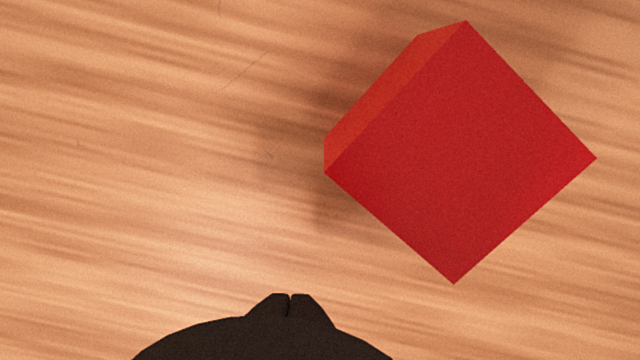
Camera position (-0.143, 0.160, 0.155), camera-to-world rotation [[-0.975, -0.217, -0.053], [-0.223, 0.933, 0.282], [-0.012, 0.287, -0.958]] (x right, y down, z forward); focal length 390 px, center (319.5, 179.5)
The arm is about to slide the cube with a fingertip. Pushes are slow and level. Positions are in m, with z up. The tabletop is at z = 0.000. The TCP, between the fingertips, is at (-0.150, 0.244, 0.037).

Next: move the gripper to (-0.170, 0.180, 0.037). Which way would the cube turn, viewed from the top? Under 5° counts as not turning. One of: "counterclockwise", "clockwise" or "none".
clockwise
